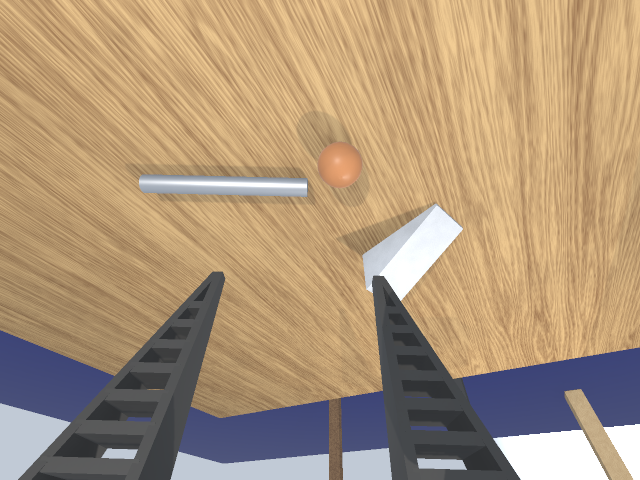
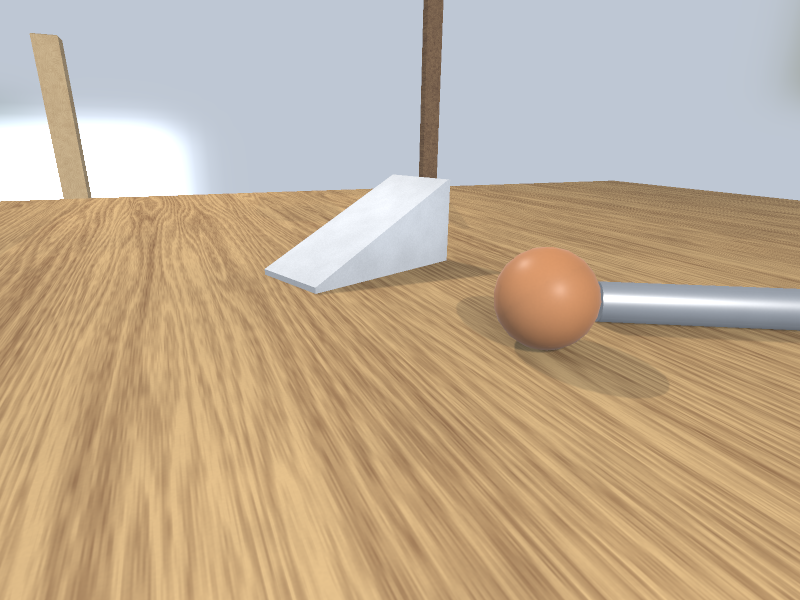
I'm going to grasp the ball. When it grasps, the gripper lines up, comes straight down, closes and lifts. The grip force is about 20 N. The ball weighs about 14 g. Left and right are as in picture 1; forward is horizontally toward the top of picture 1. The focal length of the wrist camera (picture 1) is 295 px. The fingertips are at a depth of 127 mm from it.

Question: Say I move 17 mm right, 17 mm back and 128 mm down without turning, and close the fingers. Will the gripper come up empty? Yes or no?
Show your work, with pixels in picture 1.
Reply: Open fingertips: [293, 163] and [374, 164]
Their height above the table: 20 mm
Way in: clear.
The fingers overlap it by 16 mm from their tips.
Width at the pads: 35 mm
Once gripped, the pads press on it about 10° from head-on.
Weight: about 14 g
Center of mass: [339, 165], 2 mm horizontally from the middle of where it's gripped
The pads can hold that.
Answer: No

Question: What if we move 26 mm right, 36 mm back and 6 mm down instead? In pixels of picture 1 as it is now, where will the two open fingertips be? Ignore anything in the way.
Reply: [291, 311] and [412, 315]

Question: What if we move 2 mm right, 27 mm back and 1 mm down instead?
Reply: [240, 309] and [369, 312]

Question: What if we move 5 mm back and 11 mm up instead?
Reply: [219, 302] and [373, 306]

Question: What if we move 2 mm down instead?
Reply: [225, 271] and [372, 275]
